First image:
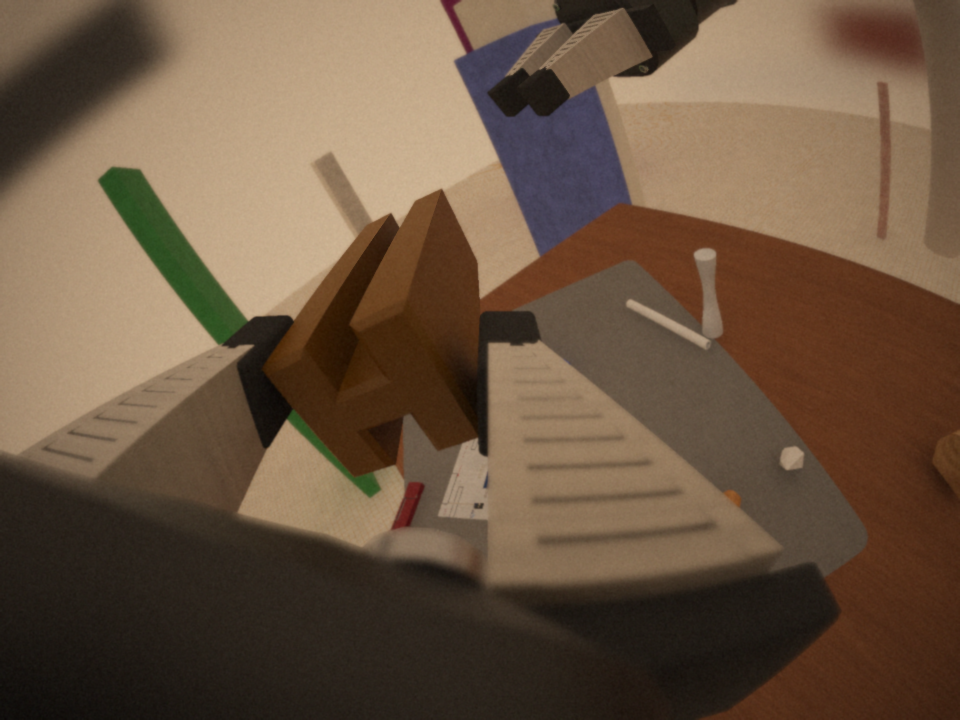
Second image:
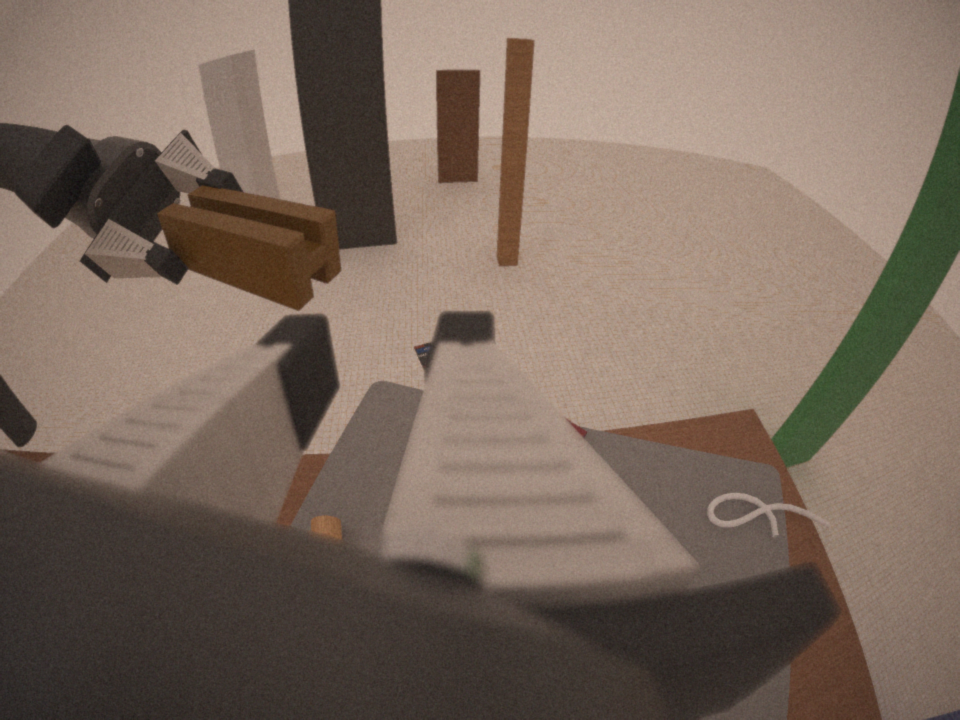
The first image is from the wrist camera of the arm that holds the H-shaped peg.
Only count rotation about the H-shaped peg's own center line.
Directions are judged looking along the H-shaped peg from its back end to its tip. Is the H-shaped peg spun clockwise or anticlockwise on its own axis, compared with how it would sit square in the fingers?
Anticlockwise

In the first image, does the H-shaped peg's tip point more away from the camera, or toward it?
Away

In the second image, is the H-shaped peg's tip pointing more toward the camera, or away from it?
Toward
